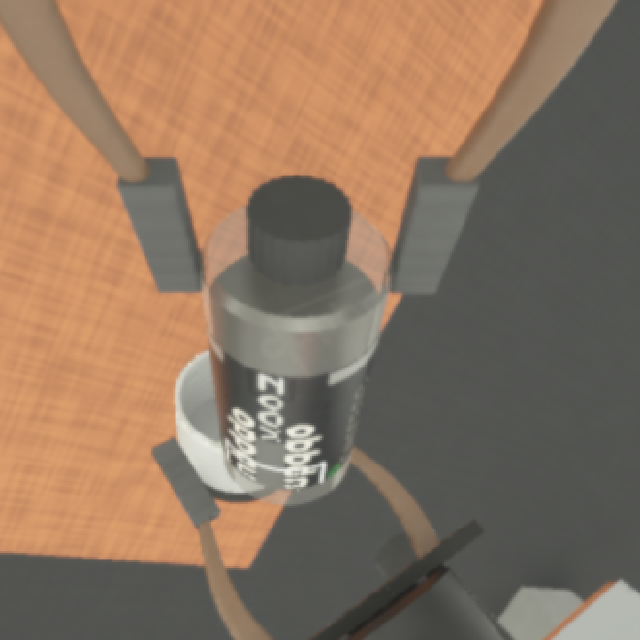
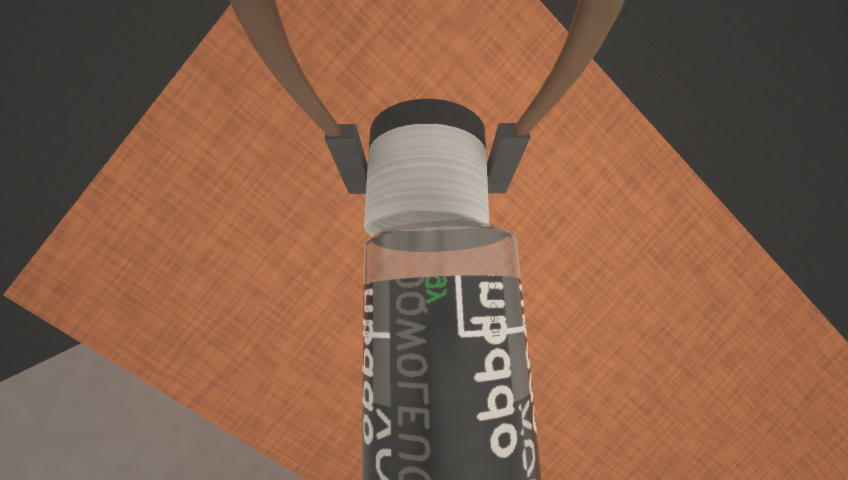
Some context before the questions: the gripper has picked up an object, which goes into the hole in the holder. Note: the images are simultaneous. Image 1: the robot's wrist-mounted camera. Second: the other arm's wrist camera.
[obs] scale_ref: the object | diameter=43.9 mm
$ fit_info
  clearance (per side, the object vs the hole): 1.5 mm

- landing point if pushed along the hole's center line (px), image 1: (283, 465)
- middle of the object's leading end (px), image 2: (439, 239)
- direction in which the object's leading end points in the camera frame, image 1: [-0.02, 0.58, 0.81]
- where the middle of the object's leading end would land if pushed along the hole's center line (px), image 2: (439, 201)
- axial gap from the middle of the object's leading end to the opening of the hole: 12.2 mm
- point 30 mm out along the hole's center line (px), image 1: (243, 344)
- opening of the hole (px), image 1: (241, 394)
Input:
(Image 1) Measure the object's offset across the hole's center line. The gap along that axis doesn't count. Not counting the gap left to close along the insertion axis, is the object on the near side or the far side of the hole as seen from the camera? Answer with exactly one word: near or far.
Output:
near
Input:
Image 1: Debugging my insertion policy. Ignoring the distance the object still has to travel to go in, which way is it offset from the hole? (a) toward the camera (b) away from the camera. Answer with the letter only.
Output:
a
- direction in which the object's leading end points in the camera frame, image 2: [-0.03, -0.97, 0.22]
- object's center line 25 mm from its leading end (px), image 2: (443, 326)
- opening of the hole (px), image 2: (426, 231)
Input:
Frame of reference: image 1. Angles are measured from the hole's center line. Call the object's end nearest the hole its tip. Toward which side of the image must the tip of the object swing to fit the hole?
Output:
Left
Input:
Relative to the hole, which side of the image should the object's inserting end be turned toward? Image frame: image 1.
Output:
Left
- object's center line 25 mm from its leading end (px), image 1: (288, 407)
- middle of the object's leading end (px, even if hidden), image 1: (286, 448)
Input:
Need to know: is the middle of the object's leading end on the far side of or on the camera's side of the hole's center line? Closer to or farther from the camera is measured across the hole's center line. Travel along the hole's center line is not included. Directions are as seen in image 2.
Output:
camera's side
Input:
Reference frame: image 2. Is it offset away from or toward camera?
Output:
Toward
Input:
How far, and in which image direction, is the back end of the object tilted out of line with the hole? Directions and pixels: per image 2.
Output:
3° to the right
